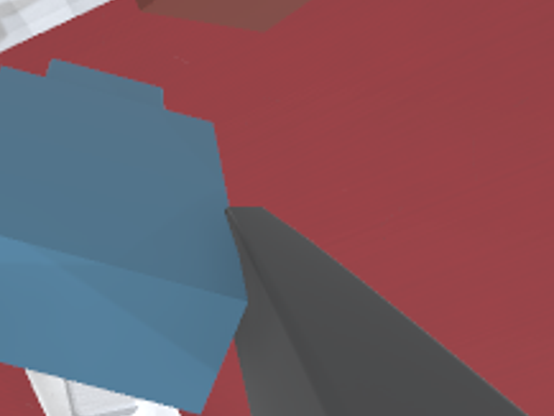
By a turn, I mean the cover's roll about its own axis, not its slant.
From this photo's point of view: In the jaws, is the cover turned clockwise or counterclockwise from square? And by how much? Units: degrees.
clockwise, 14.9°
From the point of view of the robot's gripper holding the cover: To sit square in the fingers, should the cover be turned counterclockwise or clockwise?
counterclockwise
